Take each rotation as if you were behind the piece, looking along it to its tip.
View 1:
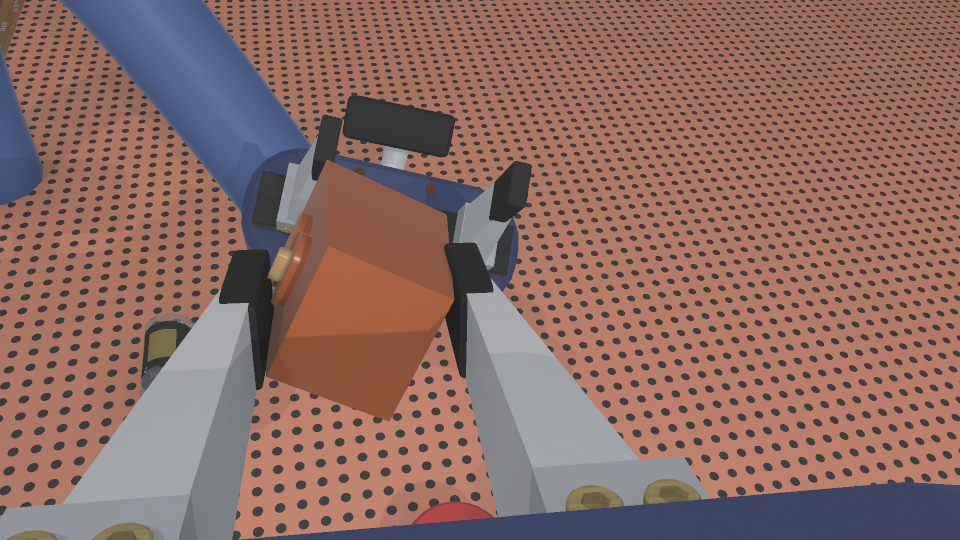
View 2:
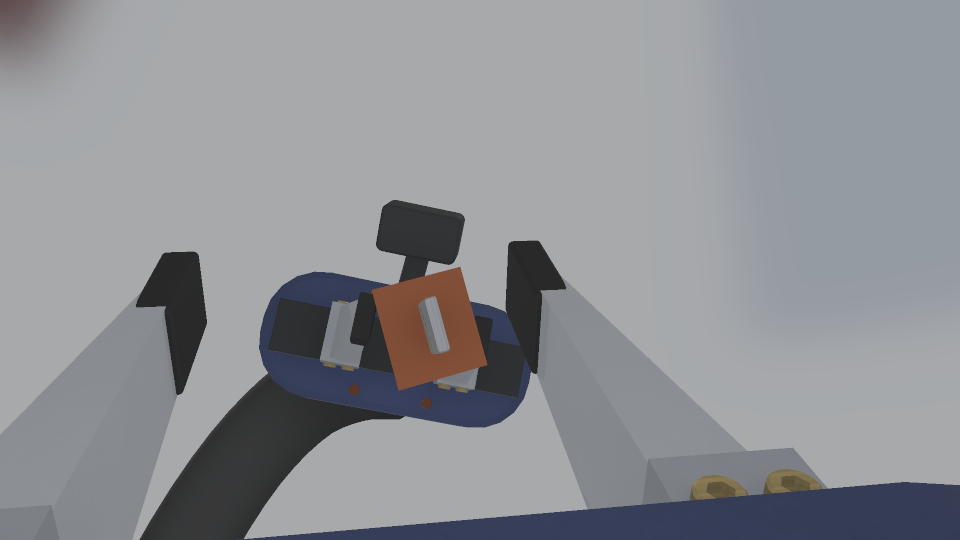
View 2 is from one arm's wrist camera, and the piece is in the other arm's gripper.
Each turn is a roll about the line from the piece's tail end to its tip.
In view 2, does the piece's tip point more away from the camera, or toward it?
Toward
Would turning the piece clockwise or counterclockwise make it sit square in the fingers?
Counterclockwise
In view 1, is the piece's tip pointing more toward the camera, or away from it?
Away
